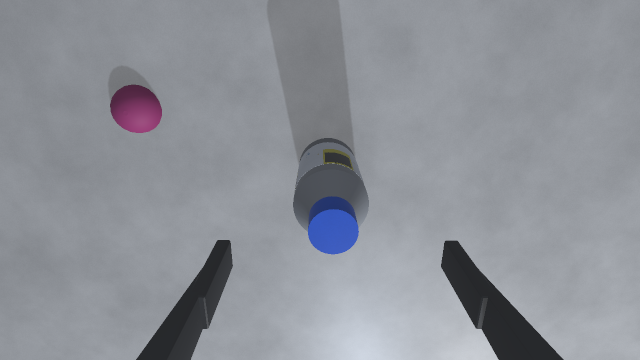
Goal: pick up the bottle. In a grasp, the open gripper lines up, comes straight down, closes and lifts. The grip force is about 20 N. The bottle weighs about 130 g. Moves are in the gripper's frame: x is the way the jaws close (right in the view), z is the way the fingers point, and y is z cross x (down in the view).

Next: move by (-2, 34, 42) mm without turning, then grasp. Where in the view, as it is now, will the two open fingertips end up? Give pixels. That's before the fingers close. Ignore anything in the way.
(248, 264) and (410, 264)

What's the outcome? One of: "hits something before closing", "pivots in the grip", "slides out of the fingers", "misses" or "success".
misses

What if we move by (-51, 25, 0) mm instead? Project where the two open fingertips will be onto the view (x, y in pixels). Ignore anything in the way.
(136, 294) and (338, 294)

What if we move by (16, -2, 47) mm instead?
(274, 209) and (442, 210)

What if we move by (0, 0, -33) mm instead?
(213, 298) and (469, 298)

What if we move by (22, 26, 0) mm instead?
(277, 297) and (477, 297)
